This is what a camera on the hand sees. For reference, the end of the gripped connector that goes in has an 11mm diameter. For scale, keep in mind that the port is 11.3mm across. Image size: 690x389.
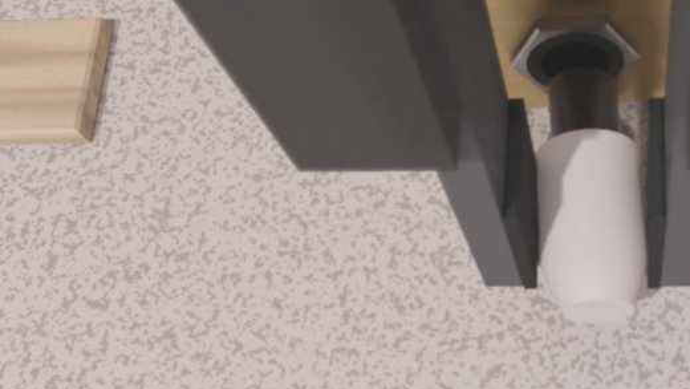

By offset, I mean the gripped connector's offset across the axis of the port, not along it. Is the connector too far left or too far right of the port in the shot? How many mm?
Right, 1 mm
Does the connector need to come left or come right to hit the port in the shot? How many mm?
Left, 1 mm
